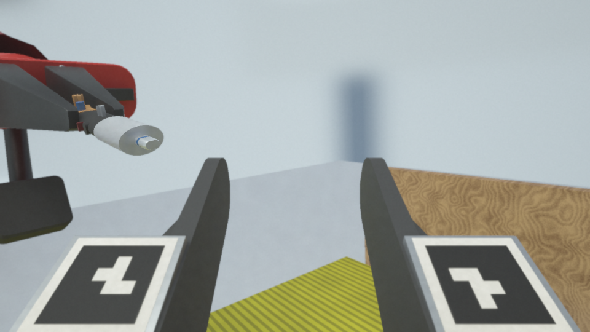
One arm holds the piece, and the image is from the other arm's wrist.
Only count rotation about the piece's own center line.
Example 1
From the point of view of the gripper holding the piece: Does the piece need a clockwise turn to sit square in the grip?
No
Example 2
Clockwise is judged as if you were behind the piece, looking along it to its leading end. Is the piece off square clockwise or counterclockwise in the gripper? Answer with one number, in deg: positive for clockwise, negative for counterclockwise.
7
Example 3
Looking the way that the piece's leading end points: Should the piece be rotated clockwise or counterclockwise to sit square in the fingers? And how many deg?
7° counterclockwise
